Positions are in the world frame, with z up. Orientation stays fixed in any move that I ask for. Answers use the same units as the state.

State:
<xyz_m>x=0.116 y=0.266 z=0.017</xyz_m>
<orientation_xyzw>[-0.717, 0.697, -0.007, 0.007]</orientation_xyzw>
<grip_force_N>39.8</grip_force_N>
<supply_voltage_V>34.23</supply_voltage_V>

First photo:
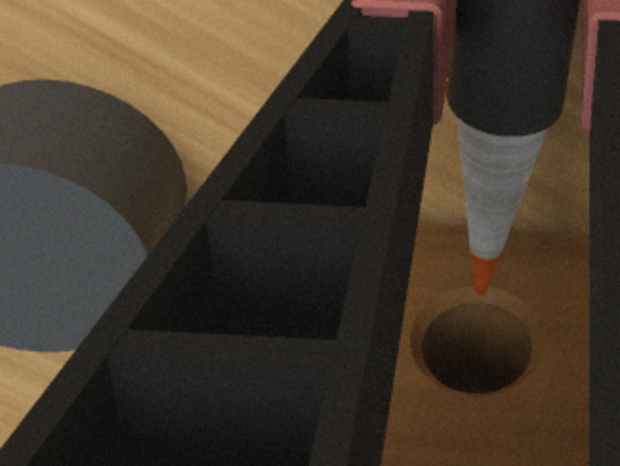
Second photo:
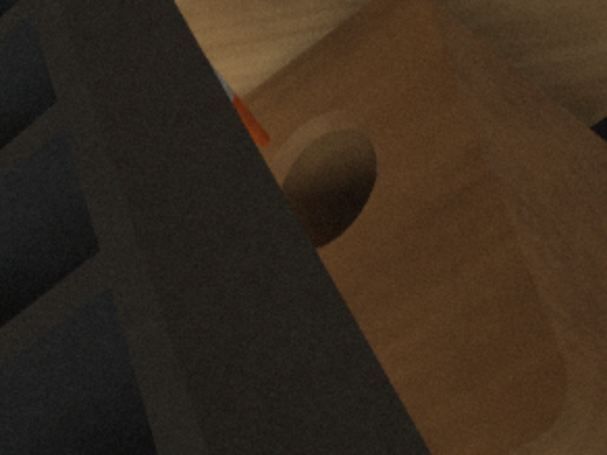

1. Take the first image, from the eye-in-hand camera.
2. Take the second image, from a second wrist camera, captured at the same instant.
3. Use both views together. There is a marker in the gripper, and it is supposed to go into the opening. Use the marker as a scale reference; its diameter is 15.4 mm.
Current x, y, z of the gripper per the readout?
x=0.116 y=0.266 z=0.017
